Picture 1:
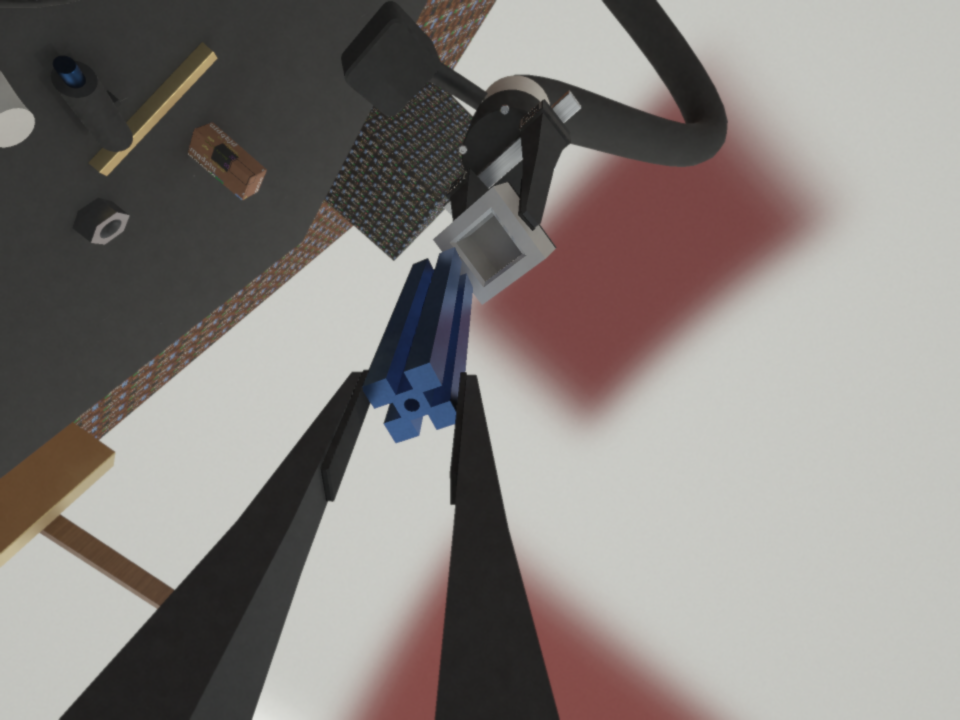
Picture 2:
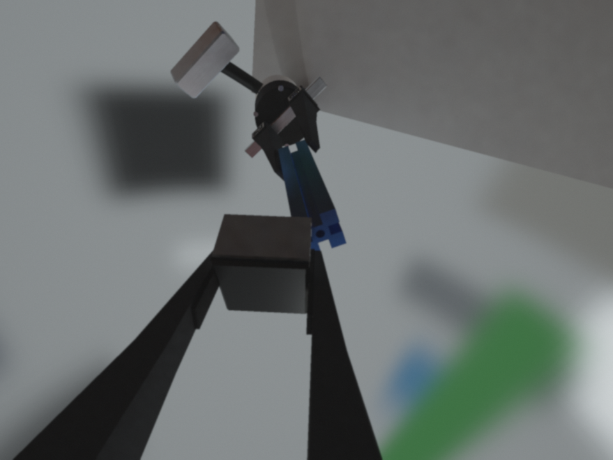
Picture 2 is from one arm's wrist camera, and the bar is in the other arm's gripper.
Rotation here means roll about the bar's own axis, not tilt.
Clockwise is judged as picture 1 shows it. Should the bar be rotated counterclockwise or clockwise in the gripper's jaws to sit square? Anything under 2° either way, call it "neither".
Clockwise

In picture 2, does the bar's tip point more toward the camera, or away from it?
Toward

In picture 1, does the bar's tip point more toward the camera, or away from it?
Away
